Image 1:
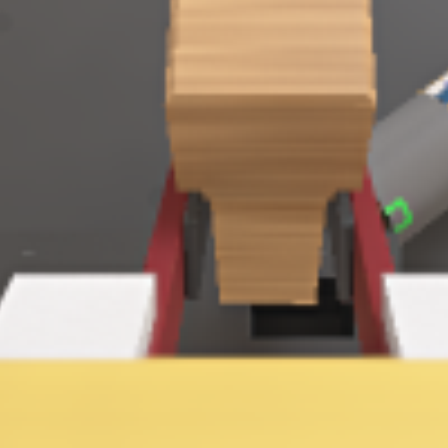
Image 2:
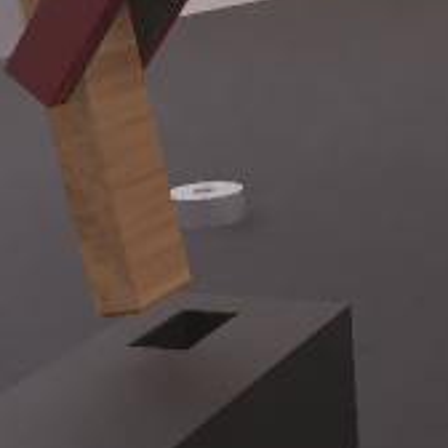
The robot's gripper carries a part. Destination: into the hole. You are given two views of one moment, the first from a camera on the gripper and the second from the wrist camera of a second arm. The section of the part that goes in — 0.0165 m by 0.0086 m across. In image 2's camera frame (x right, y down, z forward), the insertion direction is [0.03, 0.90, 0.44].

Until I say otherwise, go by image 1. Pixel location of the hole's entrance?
[301, 307]
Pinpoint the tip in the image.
[267, 282]
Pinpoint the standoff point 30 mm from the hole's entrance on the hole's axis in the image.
[306, 268]
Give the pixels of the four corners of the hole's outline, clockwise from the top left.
[249, 277], [352, 277], [354, 337], [249, 337]
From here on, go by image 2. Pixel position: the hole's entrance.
[184, 328]
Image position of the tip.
[146, 301]
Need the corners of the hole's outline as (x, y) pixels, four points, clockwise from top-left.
[128, 345], [183, 309], [237, 313], [185, 349]
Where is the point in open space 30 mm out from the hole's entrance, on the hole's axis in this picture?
[167, 154]
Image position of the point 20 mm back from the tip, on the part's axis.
[117, 184]
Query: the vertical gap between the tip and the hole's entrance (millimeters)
6.6
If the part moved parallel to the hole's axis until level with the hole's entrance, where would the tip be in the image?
[150, 339]
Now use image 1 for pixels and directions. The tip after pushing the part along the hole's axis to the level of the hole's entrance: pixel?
[267, 290]
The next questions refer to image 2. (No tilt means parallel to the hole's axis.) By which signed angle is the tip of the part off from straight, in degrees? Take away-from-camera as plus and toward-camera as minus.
-5°
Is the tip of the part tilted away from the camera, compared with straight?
No
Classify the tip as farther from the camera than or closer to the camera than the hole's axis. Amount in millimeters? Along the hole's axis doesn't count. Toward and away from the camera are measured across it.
3.6 mm closer
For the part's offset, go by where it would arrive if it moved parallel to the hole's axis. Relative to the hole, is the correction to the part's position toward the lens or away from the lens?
Away from the lens
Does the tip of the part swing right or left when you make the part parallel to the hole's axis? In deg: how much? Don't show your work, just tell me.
8 degrees left
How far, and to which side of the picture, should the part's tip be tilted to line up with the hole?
8° to the left
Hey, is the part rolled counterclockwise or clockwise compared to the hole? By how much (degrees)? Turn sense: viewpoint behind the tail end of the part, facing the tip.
0 degrees
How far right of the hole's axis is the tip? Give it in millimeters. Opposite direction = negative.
-5.8
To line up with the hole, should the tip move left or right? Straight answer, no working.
Right
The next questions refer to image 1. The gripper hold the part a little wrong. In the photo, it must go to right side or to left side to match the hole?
Right side
